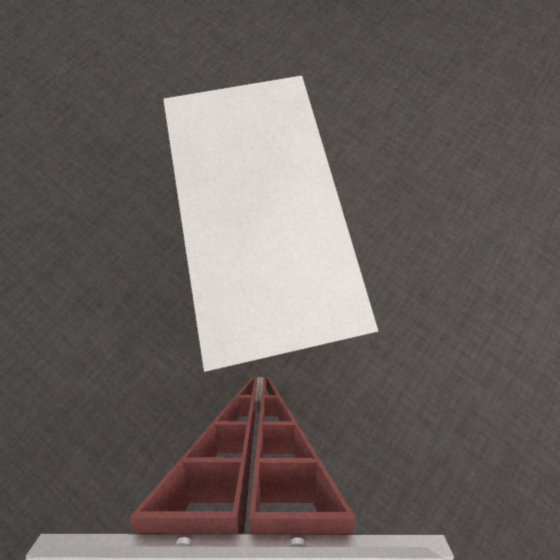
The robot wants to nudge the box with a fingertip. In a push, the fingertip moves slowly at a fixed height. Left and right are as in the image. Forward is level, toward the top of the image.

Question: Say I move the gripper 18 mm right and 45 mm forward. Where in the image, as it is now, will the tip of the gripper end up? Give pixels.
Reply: [288, 310]

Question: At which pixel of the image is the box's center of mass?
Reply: [263, 229]

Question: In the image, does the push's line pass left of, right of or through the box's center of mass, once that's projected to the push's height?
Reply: Right of it

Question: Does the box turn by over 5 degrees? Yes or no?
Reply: Yes

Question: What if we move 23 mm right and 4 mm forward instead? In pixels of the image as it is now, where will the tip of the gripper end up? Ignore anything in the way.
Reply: [296, 375]

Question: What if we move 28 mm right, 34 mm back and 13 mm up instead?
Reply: [308, 452]

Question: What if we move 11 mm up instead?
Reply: [259, 386]
